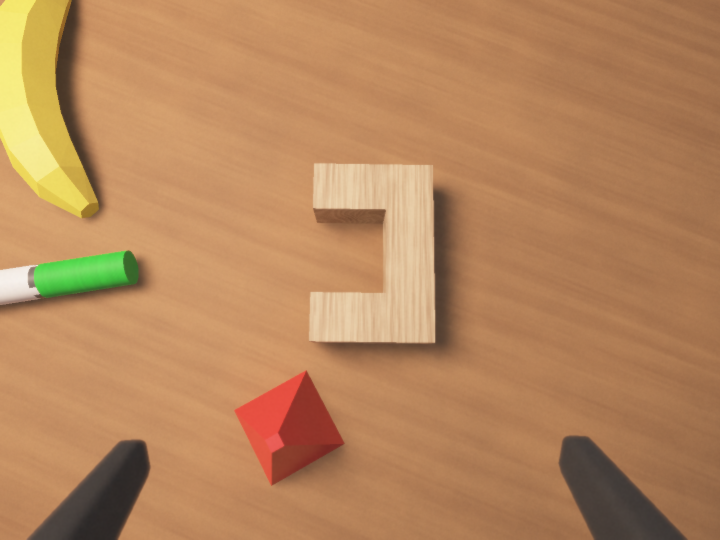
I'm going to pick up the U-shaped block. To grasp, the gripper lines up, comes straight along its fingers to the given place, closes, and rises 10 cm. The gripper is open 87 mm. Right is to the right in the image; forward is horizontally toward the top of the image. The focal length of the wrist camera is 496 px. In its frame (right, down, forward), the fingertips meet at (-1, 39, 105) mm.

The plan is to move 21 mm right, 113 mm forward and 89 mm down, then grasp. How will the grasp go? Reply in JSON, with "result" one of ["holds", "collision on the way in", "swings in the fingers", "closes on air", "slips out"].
{"result": "closes on air"}

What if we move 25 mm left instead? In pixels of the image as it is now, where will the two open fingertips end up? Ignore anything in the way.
(26, 455) and (440, 451)

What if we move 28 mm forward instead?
(157, 321) and (551, 318)

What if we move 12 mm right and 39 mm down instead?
(246, 430) and (547, 427)

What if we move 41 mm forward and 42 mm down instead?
(214, 289) and (495, 287)
